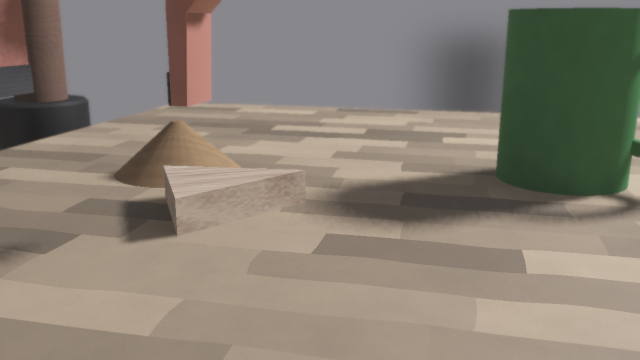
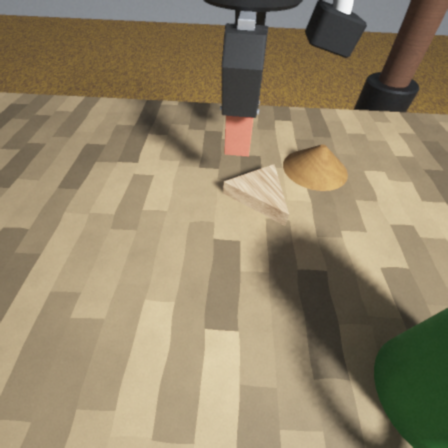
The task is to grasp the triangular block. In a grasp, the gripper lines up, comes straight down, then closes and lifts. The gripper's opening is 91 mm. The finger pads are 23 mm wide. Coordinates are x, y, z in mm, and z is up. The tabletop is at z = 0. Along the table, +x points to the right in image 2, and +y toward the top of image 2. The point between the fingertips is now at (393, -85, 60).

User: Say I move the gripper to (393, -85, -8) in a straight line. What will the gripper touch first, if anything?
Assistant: The triangular block
